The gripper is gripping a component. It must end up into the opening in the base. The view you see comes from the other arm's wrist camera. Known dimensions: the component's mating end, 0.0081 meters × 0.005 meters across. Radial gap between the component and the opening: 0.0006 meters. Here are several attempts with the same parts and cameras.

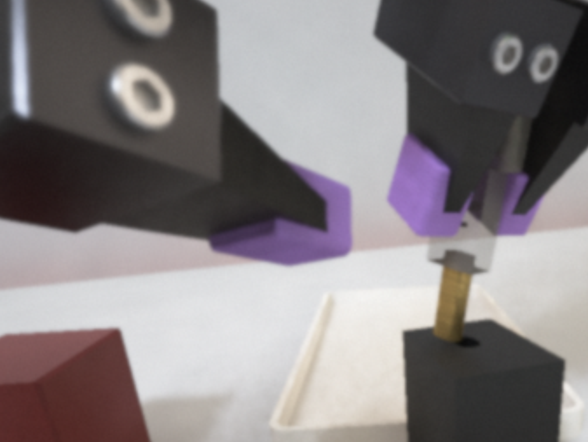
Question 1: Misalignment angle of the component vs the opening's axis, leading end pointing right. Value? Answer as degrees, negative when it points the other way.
-9
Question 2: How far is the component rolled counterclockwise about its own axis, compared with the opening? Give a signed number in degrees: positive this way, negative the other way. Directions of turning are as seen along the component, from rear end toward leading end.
+29
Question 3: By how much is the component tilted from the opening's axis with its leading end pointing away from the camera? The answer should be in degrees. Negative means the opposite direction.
+3
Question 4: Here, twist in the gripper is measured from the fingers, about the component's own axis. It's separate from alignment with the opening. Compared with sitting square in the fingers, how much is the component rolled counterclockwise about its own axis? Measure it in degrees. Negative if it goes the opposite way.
+14
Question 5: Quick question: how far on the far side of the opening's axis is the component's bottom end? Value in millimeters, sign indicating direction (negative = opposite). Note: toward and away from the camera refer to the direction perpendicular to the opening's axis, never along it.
+0.1

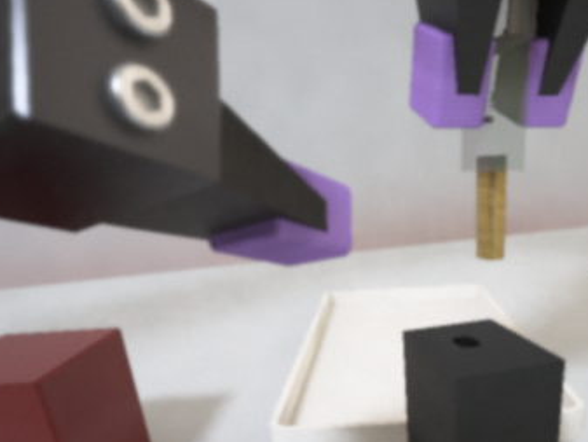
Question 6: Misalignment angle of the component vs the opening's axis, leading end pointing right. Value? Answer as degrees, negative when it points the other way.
0
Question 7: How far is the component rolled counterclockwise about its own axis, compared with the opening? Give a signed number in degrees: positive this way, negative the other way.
0
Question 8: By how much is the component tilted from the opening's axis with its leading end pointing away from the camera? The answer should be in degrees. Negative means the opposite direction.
0
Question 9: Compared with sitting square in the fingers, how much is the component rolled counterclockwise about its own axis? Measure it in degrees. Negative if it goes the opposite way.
0
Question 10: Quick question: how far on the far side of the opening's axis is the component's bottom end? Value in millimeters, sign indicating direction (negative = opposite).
-6.4

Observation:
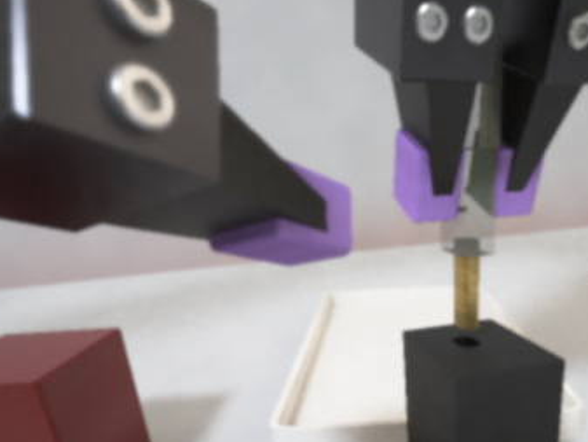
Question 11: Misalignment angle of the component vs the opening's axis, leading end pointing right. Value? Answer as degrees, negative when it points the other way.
0
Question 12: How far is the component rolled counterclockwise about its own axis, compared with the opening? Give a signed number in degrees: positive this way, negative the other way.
0
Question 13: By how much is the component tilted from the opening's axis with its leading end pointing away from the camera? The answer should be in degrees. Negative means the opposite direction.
0
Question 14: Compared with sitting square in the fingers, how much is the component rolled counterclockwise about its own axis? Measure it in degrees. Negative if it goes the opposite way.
0
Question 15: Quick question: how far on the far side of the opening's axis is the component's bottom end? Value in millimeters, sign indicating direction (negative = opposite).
0.0

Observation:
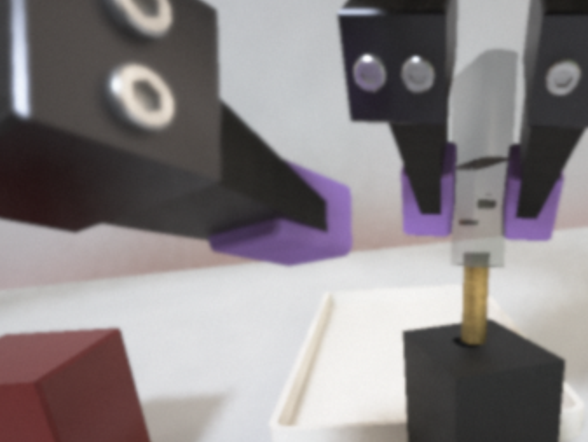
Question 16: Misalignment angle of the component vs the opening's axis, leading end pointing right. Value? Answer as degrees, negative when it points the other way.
-2
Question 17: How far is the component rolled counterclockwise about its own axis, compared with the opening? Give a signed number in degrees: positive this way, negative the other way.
-3
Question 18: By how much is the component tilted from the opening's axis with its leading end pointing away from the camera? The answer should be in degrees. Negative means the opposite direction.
-7
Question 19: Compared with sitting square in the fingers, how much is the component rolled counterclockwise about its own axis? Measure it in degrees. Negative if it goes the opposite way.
+22
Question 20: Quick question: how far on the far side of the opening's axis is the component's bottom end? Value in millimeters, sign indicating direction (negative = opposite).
-4.3

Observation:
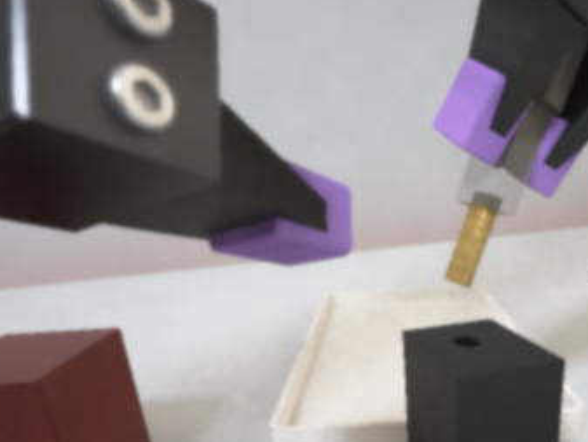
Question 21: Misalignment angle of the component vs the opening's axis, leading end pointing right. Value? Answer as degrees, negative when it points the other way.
-20
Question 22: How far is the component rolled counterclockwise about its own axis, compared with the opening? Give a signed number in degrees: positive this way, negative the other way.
+11
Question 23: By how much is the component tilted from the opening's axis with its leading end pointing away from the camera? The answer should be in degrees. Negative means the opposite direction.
-12
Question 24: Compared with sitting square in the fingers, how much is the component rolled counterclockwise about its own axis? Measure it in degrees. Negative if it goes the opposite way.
0
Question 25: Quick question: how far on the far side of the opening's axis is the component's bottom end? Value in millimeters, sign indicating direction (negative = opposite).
-2.5

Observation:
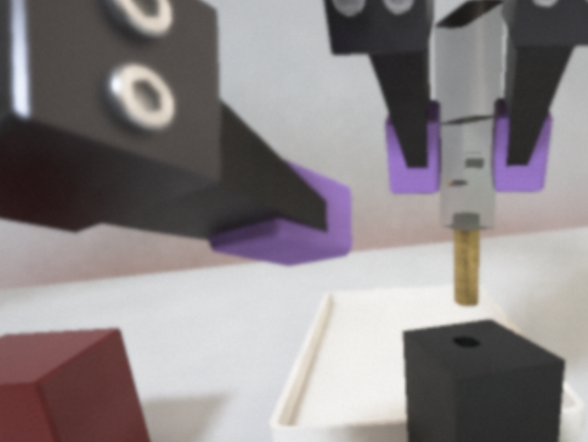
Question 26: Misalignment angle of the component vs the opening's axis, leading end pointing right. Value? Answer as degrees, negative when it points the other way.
0
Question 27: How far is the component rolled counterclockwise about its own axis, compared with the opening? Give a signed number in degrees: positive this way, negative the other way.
0
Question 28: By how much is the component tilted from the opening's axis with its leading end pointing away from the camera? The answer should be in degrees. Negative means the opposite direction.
0
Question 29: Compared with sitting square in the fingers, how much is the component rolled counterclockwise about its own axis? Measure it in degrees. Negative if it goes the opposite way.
+23
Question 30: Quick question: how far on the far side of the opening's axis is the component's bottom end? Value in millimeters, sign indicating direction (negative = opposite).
+0.1

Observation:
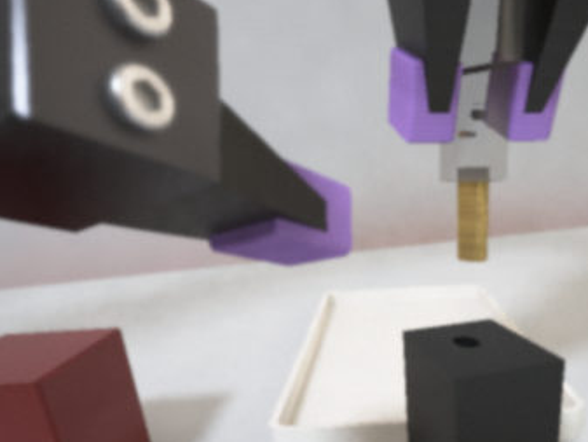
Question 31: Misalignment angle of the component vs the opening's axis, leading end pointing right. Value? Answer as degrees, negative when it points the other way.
0
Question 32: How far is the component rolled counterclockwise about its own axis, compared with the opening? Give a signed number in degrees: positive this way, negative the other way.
+28
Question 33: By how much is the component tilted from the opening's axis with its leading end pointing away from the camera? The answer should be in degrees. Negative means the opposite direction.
0
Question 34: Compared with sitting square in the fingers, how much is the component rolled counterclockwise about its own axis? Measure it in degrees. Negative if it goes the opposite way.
+28
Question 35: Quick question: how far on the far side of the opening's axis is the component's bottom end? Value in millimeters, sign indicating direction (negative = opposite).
+3.6

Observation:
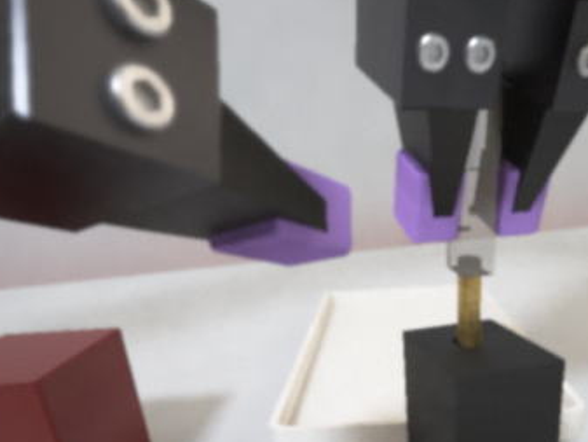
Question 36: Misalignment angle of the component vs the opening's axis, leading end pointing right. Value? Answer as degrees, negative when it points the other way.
0
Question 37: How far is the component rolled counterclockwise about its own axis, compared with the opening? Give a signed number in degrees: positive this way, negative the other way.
-8
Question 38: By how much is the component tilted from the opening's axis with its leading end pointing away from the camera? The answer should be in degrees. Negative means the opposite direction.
0
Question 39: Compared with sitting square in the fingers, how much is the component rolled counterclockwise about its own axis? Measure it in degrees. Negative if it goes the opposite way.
-8
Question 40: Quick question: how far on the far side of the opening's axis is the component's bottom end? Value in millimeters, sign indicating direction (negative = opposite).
-1.2
